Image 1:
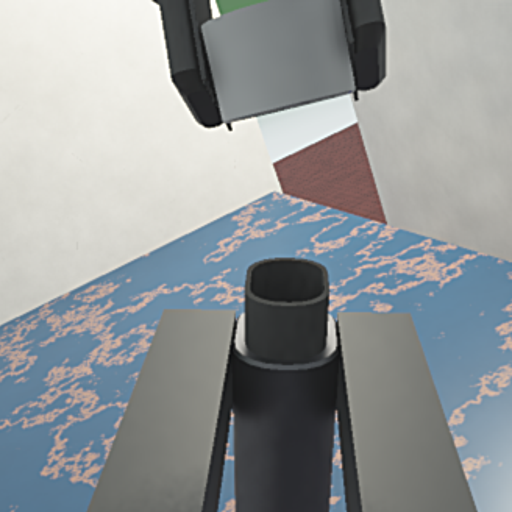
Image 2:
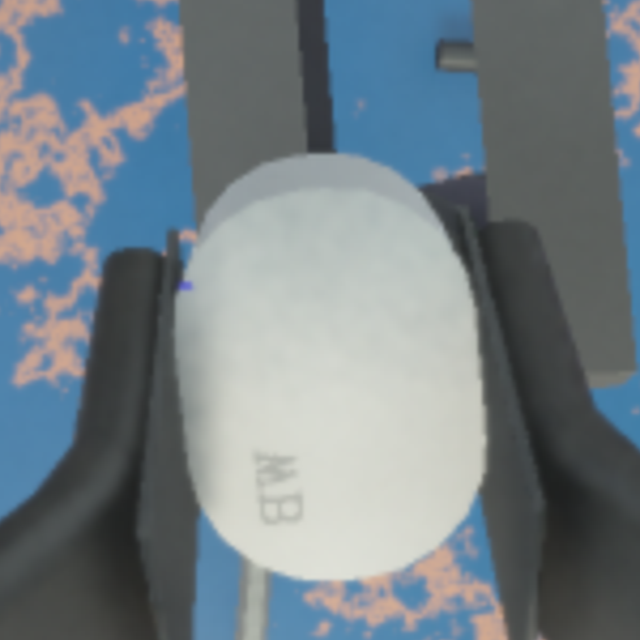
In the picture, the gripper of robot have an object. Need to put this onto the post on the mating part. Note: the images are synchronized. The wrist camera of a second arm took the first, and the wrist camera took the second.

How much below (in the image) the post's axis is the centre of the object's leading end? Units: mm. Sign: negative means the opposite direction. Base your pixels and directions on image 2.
-4.4
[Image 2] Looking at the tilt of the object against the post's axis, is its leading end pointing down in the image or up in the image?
Up
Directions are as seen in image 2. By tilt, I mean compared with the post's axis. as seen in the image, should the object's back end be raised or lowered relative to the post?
it should be raised.
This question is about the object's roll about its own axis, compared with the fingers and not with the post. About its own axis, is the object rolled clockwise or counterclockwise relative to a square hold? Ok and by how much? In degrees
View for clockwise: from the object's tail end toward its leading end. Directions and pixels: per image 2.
1.5 degrees counterclockwise
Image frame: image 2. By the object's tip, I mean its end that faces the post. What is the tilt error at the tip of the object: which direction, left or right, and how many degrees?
Left, 14.1°
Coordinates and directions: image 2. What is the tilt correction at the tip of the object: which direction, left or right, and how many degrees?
Right, 14.1°
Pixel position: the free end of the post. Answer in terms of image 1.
[287, 279]
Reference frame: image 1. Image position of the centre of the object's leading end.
[289, 108]
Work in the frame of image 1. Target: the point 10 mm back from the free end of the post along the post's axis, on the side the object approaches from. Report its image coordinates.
[288, 224]
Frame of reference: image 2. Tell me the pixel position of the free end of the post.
[393, 325]
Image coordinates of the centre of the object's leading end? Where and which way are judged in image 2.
[325, 324]
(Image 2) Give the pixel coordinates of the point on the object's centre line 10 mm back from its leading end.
[329, 371]
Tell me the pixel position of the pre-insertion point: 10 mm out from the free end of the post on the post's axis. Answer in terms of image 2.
[374, 341]
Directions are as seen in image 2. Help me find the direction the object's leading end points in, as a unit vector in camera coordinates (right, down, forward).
[0.00, -0.12, 0.99]
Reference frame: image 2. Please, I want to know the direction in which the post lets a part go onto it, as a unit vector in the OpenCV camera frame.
[0.25, 0.05, 0.97]
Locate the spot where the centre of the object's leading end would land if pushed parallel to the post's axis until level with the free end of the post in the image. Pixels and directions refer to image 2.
[391, 280]
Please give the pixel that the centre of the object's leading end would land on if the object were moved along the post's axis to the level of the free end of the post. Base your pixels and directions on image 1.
[285, 290]
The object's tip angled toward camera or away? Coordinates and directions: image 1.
toward
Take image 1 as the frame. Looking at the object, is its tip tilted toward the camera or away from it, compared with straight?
toward
